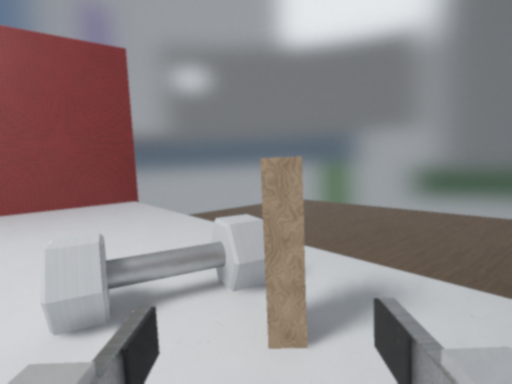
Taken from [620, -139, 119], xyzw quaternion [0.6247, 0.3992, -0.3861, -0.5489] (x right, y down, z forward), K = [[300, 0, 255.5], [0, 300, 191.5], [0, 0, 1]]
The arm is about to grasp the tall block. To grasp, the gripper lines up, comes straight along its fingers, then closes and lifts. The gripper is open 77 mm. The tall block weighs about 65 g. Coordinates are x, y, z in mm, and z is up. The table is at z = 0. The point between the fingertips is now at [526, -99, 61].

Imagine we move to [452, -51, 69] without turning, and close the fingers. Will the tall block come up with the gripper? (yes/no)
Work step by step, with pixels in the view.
Open fingertips: [225, 242] and [345, 237]
Their height above the table: 69 mm
Way in: clear.
The fingers overlap it by 8 mm from their tips.
Width at the pads: 24 mm
Once gripped, the pads press on it head-on.
Weight: about 65 g
Center of mass: [283, 247]
The pads can hold that.
Answer: yes

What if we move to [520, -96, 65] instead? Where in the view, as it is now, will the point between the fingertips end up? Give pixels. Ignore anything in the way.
[266, 304]

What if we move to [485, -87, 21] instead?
[257, 354]

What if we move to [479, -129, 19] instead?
[171, 376]

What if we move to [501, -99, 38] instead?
[244, 347]

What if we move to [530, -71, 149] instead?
[332, 72]

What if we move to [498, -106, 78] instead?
[223, 259]

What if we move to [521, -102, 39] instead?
[255, 375]
